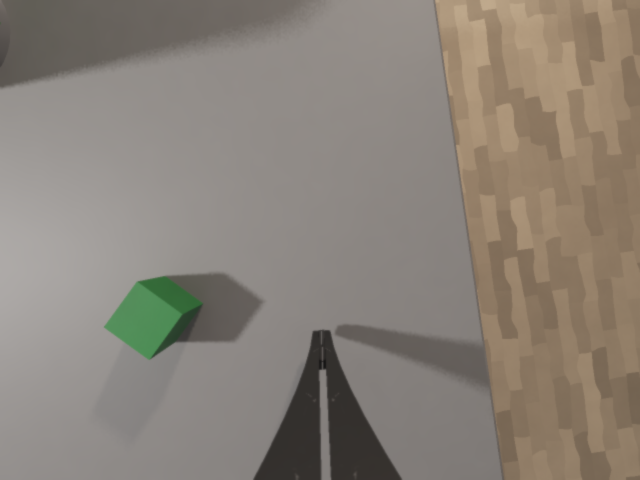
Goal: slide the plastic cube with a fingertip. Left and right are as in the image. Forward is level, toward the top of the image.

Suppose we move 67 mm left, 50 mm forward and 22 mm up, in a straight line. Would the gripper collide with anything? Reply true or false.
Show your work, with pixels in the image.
Path of the gripper's tip: (321, 334) to (155, 225)
Height above the table: 8 mm to 30 mm
Nothing is in the way.
Answer: false

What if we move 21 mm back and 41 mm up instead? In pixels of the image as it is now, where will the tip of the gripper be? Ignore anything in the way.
(322, 432)

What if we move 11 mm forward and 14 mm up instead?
(321, 318)
